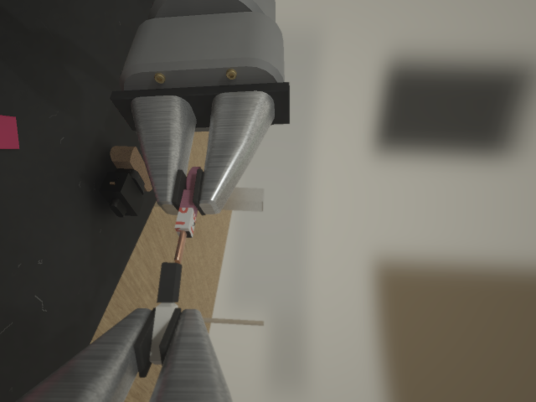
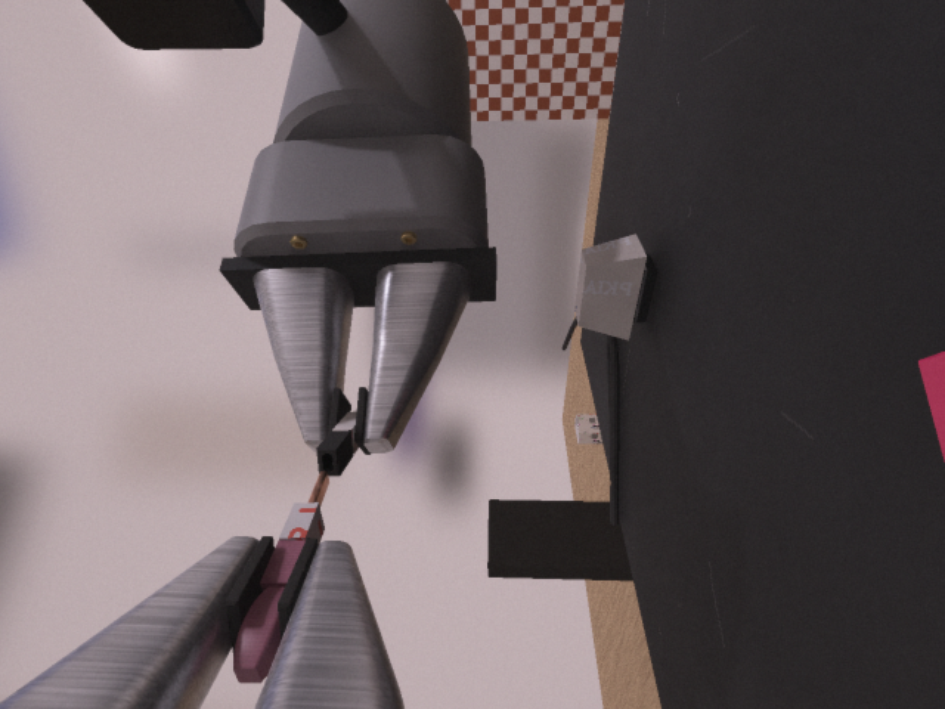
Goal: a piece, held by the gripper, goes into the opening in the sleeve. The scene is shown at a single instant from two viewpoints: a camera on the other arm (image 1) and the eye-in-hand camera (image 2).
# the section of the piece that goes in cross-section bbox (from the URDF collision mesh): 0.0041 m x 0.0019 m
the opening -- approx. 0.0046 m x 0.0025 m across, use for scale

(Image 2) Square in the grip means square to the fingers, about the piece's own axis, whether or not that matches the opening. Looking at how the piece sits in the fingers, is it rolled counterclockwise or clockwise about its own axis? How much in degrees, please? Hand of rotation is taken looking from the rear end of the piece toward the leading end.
counterclockwise, 5°

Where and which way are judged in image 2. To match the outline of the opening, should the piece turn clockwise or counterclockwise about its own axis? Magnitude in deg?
0°

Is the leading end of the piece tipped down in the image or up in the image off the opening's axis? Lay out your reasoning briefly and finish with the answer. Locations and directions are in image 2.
Leading end at (324, 477)
30 mm back along its center line: (281, 587)
If it were straight, that would be at (274, 546)
The difference has a component of 46.2 px down in the image
At about 4.93 px/mm, that's 46.2 / 4.93 = 9.4 mm
Its rear end leans asin(9.4 / 30) = 18° that way, so its leading end points up in the image
So: up

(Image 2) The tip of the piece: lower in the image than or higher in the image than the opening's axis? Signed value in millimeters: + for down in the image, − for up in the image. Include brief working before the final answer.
Leading end at (324, 477), opening at (327, 463)
Gap along the axis ≈ 0.8 mm
Pushed straight in, it lands at (325, 475)
Its miss has a component of 12.8 px down in the image
Scale that way ≈ 3.91 px/mm
Offset = 12.8 / 3.91 = 3.3 mm
So: 3.3

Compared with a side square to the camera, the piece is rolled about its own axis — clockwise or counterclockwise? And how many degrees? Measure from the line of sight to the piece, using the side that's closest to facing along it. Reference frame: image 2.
counterclockwise, 26°

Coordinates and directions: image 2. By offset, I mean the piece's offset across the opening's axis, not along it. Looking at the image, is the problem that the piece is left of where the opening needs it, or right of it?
It's left of it.

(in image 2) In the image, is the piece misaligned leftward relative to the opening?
Yes
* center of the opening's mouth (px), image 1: (172, 263)
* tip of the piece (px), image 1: (177, 261)
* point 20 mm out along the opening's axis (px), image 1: (178, 209)
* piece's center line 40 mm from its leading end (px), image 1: (195, 179)
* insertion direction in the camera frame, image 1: [-0.02, 0.95, -0.30]
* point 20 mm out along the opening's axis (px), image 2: (298, 502)
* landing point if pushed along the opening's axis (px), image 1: (177, 264)

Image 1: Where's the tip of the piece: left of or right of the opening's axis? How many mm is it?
right, 1.7 mm
